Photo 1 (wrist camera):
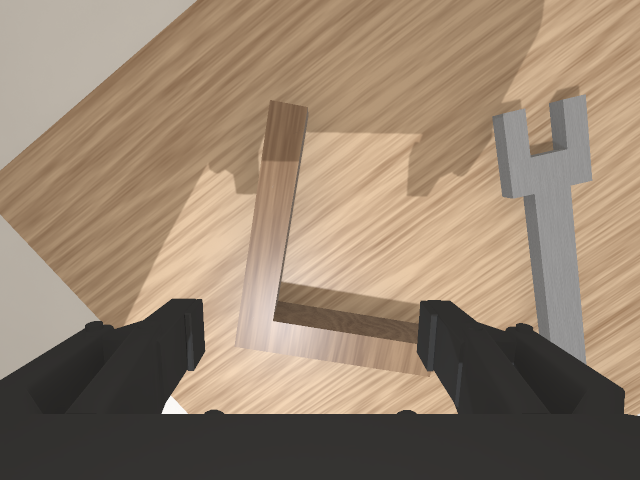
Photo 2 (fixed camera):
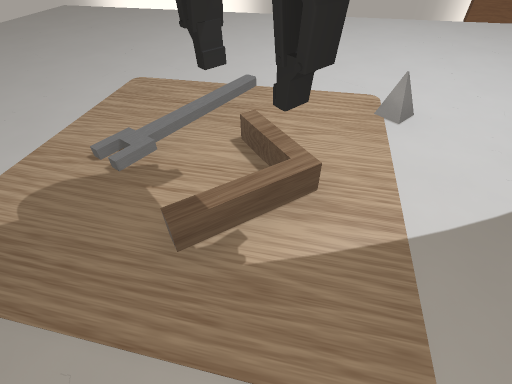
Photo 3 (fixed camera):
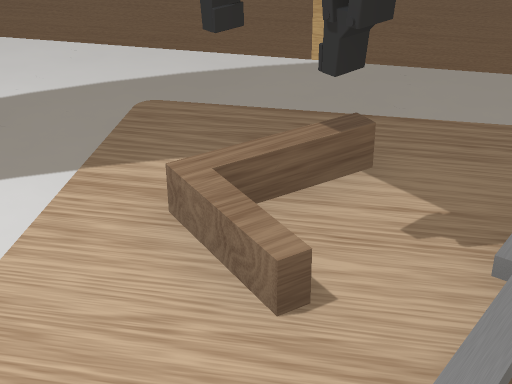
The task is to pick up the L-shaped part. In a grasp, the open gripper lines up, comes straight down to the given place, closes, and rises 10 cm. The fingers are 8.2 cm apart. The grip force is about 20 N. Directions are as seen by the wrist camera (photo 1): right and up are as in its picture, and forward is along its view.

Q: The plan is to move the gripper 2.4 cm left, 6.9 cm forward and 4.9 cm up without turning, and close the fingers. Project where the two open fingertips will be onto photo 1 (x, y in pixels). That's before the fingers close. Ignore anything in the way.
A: (199, 211) and (343, 212)

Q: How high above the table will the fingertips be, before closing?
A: 2.7 cm

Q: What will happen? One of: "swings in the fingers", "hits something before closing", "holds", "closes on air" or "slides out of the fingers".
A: holds
